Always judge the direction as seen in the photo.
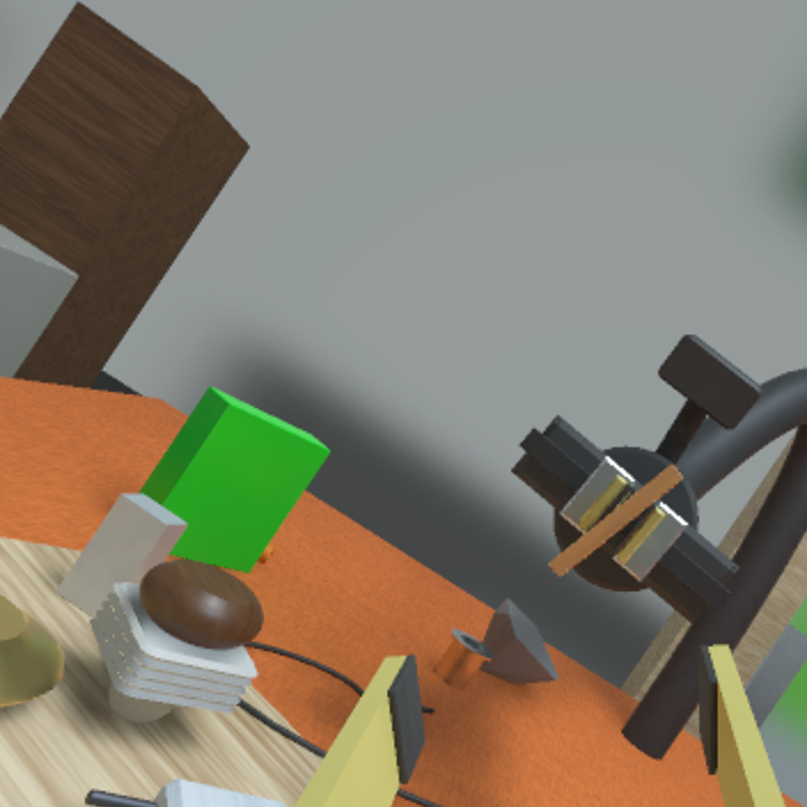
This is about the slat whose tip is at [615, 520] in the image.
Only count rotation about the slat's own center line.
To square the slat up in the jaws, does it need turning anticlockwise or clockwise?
Anticlockwise
